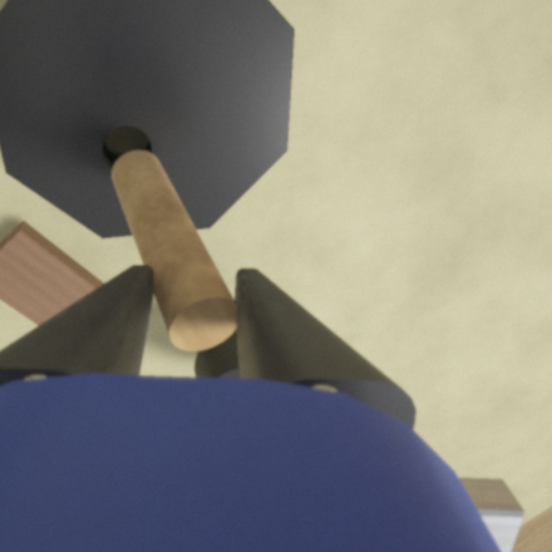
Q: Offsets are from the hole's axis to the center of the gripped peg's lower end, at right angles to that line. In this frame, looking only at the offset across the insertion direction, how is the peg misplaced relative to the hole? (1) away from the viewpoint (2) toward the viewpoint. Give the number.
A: 1
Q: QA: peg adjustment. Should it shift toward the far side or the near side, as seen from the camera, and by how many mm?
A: Near side, 5 mm
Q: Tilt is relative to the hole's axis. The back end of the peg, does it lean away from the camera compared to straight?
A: Yes
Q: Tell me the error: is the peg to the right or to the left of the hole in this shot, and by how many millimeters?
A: To the right, 3 millimeters
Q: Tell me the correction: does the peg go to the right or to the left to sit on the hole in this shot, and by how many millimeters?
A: To the left, 3 millimeters
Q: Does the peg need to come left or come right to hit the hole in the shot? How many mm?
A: Left, 3 mm
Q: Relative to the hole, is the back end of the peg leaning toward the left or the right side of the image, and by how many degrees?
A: Toward the right side, 10.6 degrees
